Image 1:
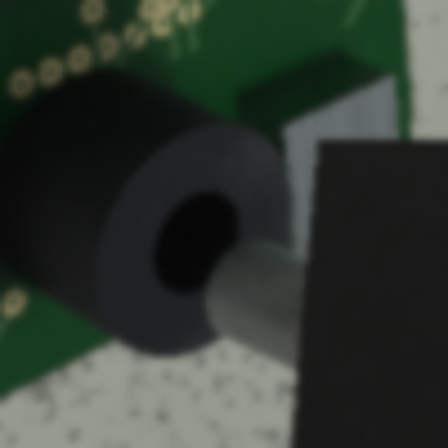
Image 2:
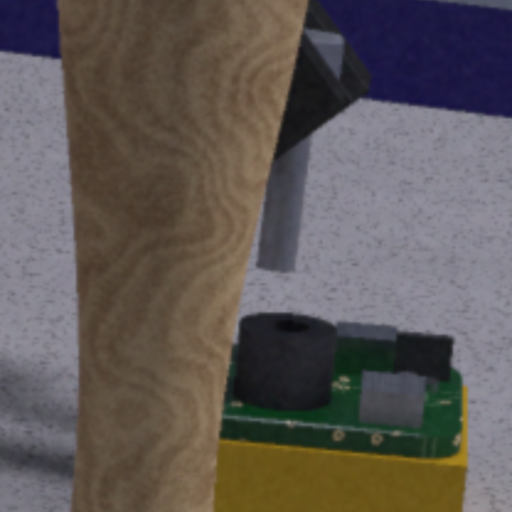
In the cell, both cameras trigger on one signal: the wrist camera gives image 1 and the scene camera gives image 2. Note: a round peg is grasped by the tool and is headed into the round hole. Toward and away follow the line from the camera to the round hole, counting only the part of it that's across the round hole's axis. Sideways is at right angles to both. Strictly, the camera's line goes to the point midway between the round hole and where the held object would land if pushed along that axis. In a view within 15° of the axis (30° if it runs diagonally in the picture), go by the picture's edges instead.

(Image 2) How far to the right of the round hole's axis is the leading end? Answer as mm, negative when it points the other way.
-2.7
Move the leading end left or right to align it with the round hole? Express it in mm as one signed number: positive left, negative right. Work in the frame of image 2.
-2.7
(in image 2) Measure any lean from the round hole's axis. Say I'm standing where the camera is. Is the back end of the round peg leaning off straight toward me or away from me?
Away
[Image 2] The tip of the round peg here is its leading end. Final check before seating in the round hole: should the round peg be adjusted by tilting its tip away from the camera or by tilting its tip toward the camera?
It should be adjusted by tilting its tip 4° away from the camera.
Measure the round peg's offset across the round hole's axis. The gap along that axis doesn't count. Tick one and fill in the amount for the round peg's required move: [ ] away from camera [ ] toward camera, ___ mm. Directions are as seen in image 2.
Toward camera, 1.6 mm
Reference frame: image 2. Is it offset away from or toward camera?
Away
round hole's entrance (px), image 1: (197, 242)
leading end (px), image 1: (247, 289)
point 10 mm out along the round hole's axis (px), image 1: (305, 304)
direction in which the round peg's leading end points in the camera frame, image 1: [-0.69, -0.22, 0.69]
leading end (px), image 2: (275, 268)
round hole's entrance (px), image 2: (288, 325)
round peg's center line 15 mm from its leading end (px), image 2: (287, 170)
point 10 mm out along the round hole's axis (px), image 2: (294, 261)
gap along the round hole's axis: 8.3 mm
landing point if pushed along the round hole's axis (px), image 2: (270, 321)
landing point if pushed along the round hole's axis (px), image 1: (158, 238)
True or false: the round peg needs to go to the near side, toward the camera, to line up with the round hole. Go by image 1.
False
